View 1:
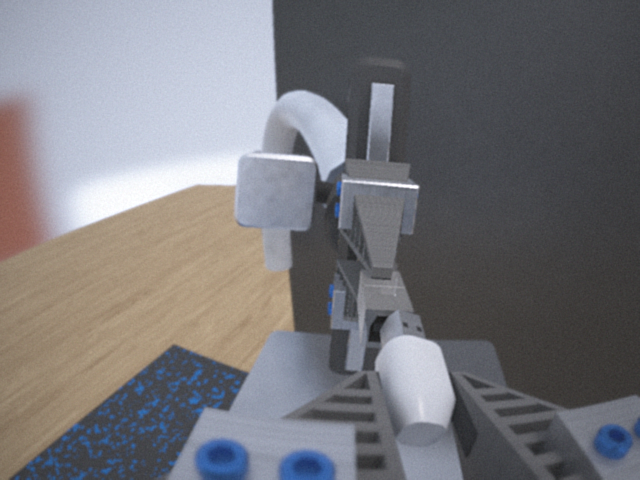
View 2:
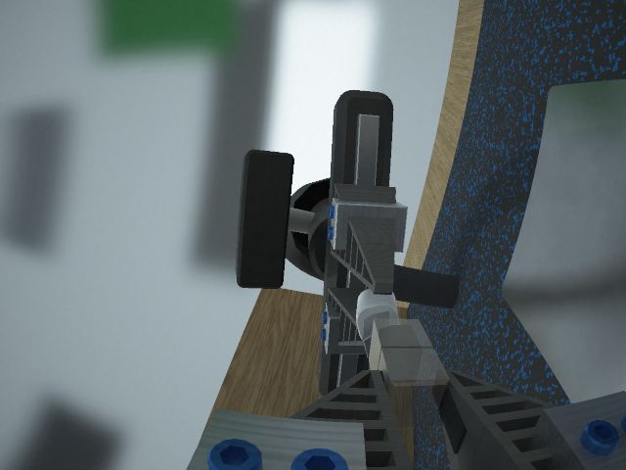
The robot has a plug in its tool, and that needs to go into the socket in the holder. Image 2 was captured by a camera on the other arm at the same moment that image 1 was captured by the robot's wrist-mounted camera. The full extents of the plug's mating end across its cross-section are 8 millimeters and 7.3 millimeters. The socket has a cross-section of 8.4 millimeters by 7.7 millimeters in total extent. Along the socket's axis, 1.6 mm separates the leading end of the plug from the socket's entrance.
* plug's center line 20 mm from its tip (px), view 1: [413, 385]
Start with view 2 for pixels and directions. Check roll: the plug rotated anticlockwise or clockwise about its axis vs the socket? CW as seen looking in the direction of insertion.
clockwise
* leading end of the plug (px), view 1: [401, 323]
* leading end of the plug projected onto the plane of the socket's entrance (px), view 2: [380, 350]
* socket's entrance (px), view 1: [386, 329]
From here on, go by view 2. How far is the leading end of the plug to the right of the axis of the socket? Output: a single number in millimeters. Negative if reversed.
-3.8
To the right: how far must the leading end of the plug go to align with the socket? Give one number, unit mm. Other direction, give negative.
3.8
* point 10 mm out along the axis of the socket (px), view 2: [387, 322]
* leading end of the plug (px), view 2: [379, 347]
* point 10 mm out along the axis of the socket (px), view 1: [391, 353]
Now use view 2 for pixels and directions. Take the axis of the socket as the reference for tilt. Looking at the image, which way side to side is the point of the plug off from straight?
Left
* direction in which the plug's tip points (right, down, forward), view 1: [0.08, -0.40, 0.91]
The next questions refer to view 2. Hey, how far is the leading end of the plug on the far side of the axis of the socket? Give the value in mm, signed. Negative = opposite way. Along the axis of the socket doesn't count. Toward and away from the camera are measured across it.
1.8
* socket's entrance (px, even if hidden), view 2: [393, 340]
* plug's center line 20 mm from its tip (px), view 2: [377, 313]
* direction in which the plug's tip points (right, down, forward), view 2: [-0.16, 0.20, -0.97]
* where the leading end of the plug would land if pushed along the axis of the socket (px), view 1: [400, 320]
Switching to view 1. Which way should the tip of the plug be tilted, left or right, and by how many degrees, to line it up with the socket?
Left, 2 degrees
